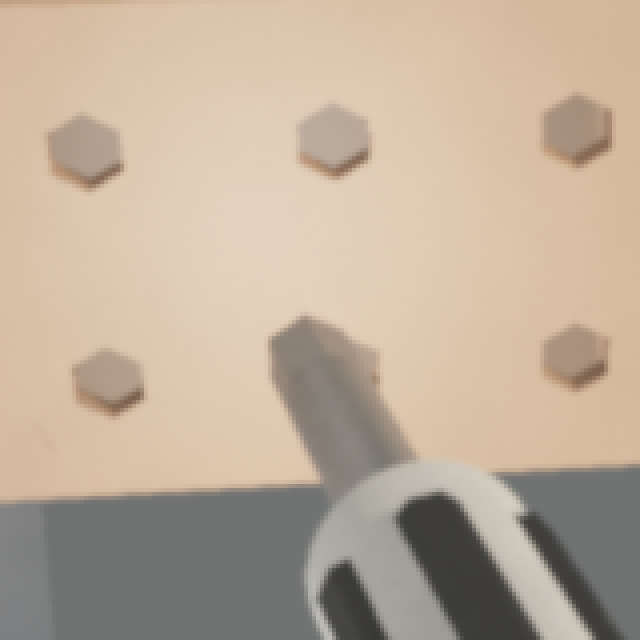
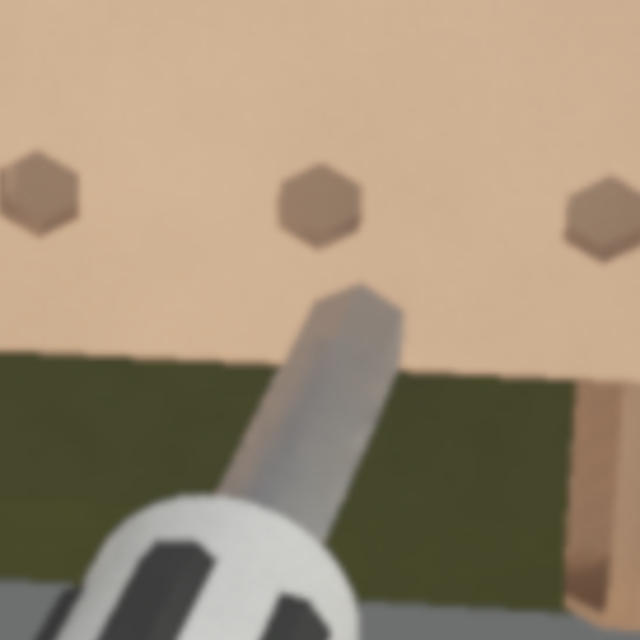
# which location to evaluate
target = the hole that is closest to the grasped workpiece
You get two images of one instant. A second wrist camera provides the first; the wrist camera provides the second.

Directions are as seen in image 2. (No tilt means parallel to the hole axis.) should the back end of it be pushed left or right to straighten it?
right
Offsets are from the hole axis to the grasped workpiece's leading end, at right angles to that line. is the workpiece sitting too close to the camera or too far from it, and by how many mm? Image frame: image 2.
too close to the camera, 6.3 mm
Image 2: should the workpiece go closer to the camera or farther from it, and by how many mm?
farther from the camera, 6.3 mm
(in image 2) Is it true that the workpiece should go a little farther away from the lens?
Yes
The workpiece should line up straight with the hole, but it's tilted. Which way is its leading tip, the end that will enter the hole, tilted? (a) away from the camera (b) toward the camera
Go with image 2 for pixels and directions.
b
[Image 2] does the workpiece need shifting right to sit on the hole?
no
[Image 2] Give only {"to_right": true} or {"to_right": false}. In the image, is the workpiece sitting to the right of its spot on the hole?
{"to_right": true}
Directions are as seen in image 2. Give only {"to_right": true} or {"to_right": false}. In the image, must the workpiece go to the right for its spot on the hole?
{"to_right": false}
